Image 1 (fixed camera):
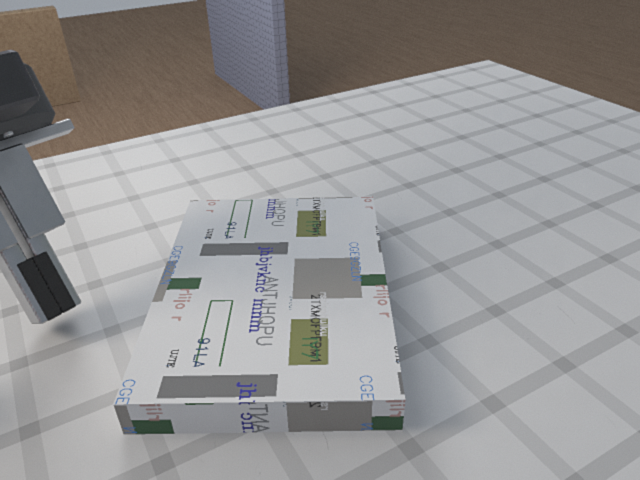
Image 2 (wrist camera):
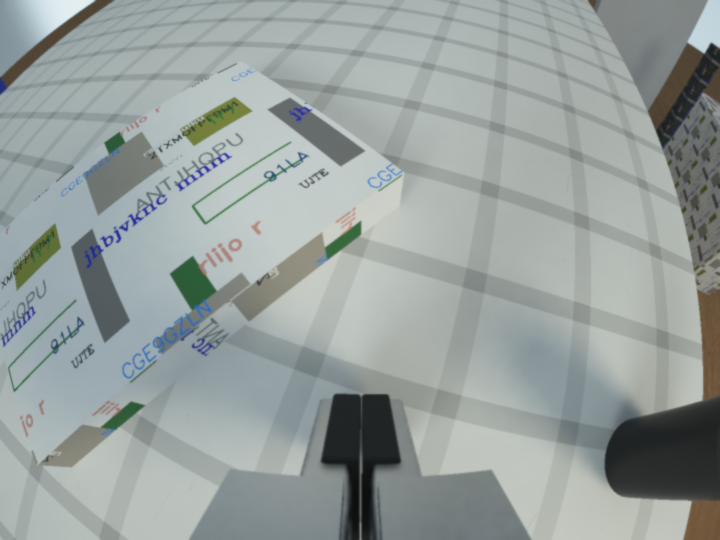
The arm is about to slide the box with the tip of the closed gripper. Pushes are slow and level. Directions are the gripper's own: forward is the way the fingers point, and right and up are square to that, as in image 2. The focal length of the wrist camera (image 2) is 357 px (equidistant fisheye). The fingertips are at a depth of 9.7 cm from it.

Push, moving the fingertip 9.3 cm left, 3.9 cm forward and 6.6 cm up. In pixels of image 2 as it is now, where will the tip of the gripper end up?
[143, 221]

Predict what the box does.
It slides along with almost no turn.

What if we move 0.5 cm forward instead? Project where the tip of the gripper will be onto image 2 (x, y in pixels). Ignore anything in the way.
[361, 424]

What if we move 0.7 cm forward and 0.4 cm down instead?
[361, 430]

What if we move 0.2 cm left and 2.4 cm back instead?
[353, 479]
